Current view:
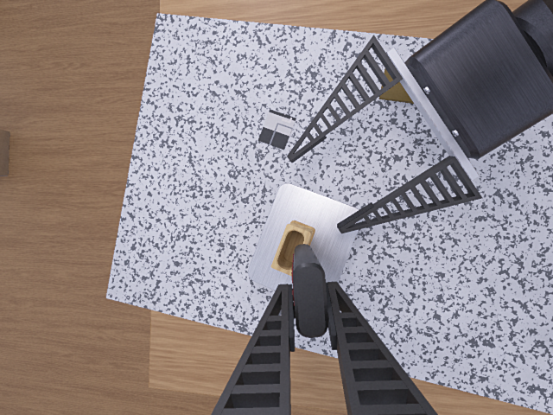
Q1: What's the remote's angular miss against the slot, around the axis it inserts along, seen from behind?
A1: 24 degrees counterclockwise
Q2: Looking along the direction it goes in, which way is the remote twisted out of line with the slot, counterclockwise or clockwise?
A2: It's twisted 24° counterclockwise out of line.
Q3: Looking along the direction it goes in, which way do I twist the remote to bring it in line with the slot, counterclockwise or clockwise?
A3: Twist it 24° clockwise.
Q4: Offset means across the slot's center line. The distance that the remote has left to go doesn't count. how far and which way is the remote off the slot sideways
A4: 12.1 mm right
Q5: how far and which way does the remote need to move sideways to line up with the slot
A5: 12.1 mm left
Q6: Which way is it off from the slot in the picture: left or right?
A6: Right
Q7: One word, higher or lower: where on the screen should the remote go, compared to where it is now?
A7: higher
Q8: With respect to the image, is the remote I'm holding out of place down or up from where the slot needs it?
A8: down
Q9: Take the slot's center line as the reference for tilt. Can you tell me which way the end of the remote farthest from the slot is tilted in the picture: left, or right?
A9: Right
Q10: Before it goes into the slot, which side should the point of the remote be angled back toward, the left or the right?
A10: It should be angled back toward the right.
